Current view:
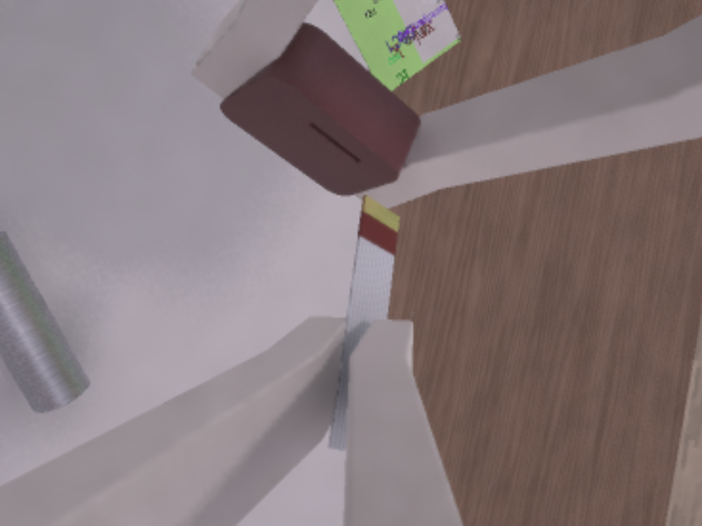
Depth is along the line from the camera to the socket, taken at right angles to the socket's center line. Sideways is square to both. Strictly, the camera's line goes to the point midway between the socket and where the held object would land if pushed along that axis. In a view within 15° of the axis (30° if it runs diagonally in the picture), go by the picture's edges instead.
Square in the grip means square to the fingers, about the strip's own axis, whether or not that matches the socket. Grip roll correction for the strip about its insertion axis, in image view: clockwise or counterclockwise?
clockwise
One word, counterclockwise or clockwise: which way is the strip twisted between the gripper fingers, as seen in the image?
counterclockwise
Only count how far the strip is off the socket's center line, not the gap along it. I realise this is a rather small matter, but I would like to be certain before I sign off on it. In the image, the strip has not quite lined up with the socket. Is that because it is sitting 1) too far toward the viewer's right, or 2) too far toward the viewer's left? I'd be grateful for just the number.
1
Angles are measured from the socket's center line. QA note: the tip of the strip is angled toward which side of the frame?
Left
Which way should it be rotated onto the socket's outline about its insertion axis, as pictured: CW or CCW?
CCW
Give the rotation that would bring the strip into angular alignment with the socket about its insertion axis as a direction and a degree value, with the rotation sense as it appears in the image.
anticlockwise 15 deg
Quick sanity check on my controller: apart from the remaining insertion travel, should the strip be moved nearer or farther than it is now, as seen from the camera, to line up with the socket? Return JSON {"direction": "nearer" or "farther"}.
{"direction": "nearer"}
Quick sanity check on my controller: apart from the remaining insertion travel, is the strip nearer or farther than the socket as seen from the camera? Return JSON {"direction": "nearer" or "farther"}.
{"direction": "farther"}
